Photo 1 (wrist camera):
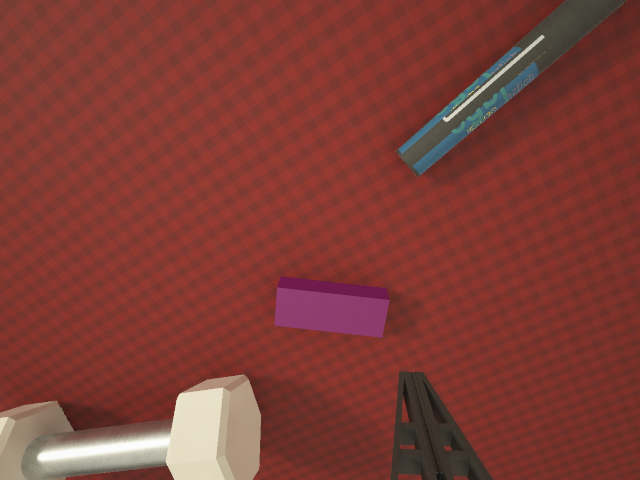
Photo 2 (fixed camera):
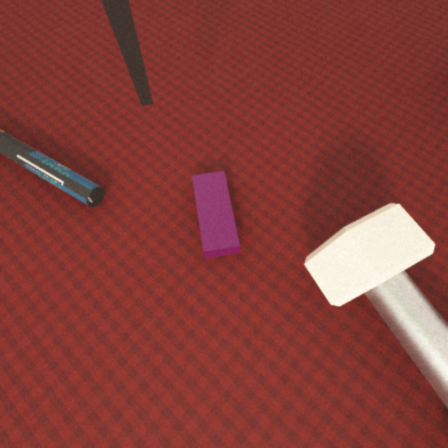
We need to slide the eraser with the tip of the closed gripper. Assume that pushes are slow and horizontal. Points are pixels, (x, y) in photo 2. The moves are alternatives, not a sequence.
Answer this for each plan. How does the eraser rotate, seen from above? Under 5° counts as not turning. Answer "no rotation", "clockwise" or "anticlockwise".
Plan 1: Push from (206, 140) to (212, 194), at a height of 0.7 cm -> no rotation
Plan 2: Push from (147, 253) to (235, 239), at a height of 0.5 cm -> anticlockwise
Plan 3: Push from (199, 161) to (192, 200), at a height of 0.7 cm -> anticlockwise
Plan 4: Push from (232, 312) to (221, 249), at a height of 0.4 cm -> no rotation
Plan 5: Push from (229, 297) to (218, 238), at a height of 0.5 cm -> no rotation
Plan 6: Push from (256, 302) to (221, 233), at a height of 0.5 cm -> no rotation
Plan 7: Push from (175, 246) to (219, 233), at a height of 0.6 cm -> anticlockwise
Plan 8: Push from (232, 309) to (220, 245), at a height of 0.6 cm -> no rotation
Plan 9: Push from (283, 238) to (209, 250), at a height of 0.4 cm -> clockwise
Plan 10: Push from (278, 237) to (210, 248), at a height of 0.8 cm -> clockwise
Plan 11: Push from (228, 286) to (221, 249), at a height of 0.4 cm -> no rotation
